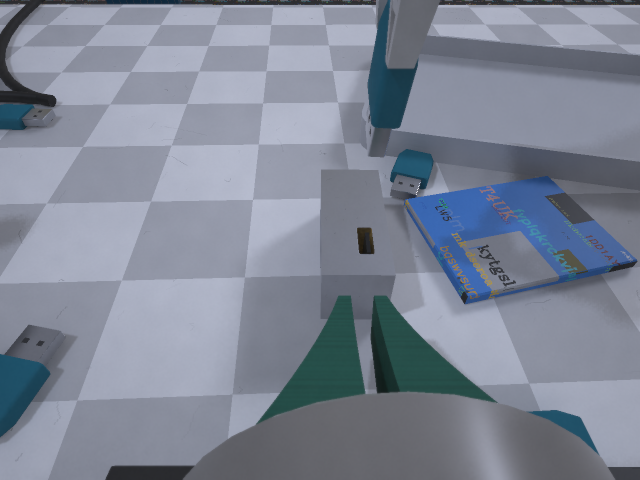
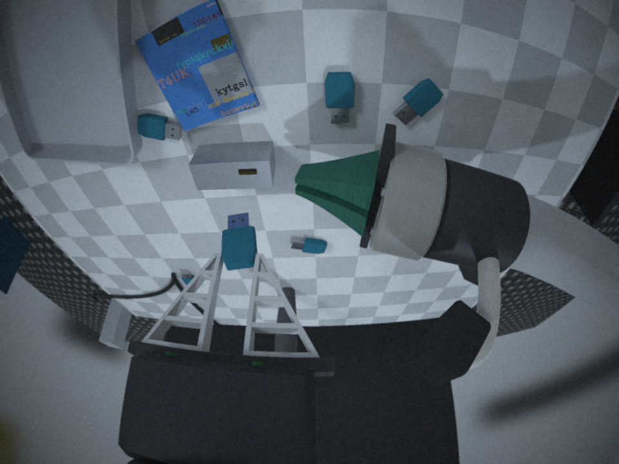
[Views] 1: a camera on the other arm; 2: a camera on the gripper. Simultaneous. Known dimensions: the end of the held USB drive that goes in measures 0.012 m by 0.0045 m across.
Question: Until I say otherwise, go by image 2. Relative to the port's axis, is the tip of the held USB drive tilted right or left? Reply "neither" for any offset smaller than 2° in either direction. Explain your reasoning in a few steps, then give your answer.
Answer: Tip at (238, 216)
30 mm back along its center line: (239, 258)
If it were straight, that would be at (229, 260)
The difference has a component of 9.5 px right
At about 2.0 px/mm, that's 9.5 / 2.0 = 4.8 mm
Its back end leans asin(4.8 / 30) = 9° that way, so its tip points left
Final answer: left

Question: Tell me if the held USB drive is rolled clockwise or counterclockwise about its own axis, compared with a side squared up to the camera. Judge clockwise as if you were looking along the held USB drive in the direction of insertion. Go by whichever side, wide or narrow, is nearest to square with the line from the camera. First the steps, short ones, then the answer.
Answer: Across its tip, its midline runs from (228, 218) to (249, 214)
Square to the camera, that would run from (228, 216) to (249, 216)
So it's rolled about 10° counterclockwise
Final answer: counterclockwise

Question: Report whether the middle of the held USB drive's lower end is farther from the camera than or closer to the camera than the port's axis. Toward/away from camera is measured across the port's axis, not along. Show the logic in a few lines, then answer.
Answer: Image 2: tip at (238, 216), port at (247, 171)
Image 1: tip at (374, 141), port at (365, 240)
Let g be the gap along the axis, d the offset away from image 2's camera, and s the offset to the right in image 2
s ≈ 1.2 mm
In image 2 it looks 25.6 mm out along the axis: 0.64 g + 0.77 d = 25.6
In image 1 it looks -1.0 mm across the axis (right is positive): -0.98 d - 0.18 s = -1.0
Solving: g = 39.0 mm, d = 0.8 mm
Final answer: farther

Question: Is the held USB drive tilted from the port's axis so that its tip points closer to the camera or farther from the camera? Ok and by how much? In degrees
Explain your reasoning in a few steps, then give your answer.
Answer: If it were straight, the held USB drive would be seen about 49° from end-on
It's seen about 43° from end-on
Its back end leans 49 - 43 = 6° closer to the camera, so its tip points farther from the camera
Final answer: farther, 6°

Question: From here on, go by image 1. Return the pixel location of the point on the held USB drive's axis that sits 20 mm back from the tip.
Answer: (389, 77)

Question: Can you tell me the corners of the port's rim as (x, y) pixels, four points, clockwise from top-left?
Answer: (356, 227), (371, 227), (374, 254), (359, 254)

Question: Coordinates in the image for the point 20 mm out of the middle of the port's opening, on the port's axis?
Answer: (371, 194)

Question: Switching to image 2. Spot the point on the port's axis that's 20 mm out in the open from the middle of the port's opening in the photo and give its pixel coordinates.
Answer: (242, 192)

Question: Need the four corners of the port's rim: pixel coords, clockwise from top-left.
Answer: (237, 169), (256, 168), (257, 174), (239, 175)

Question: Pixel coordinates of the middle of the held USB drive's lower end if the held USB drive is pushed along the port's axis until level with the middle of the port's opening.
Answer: (249, 173)

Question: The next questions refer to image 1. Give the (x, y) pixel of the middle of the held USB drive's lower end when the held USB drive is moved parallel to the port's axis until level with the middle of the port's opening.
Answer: (362, 242)
